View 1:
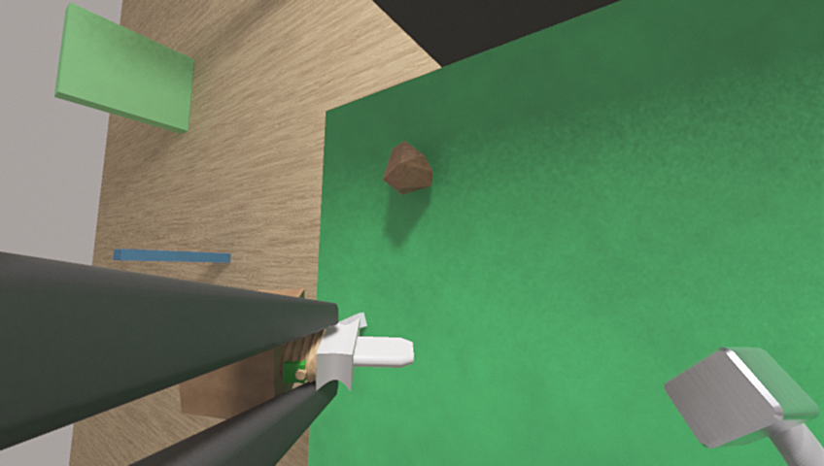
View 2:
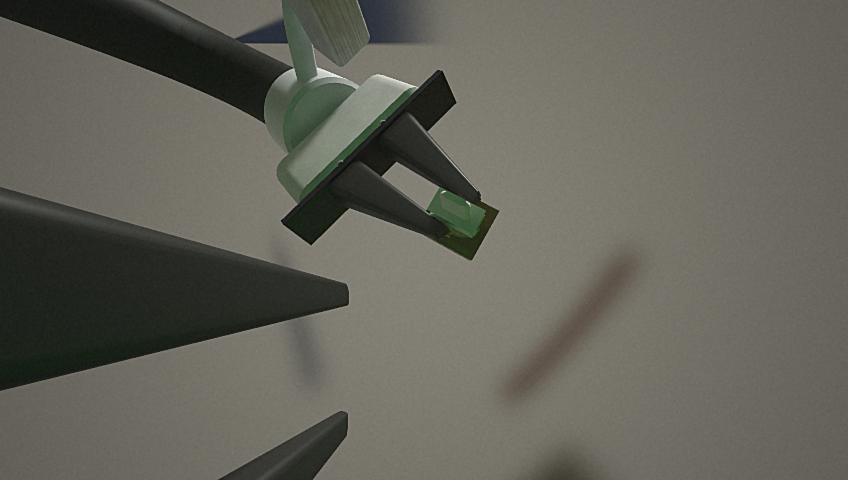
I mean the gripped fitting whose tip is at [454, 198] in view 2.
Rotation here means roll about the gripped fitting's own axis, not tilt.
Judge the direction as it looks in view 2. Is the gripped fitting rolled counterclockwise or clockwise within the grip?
Counterclockwise
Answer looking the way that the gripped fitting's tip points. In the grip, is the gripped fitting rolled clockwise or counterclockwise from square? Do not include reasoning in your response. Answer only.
Clockwise
